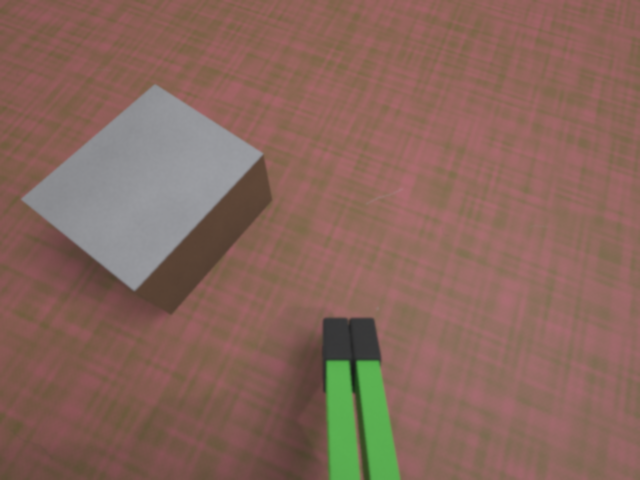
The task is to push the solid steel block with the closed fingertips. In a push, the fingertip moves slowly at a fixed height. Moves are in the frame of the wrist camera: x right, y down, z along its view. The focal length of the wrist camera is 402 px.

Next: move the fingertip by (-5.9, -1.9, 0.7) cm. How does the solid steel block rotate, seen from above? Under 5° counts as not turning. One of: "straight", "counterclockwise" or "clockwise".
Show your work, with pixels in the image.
The push goes from (347, 335) to (155, 266).
In the image, it goes mostly left.
The center of mass is at (163, 199). Projected to the push's height, it's at (165, 203).
The push's line passes below the center of mass.
Pushing left, below the center of mass, turns it clockwise.
Answer: clockwise
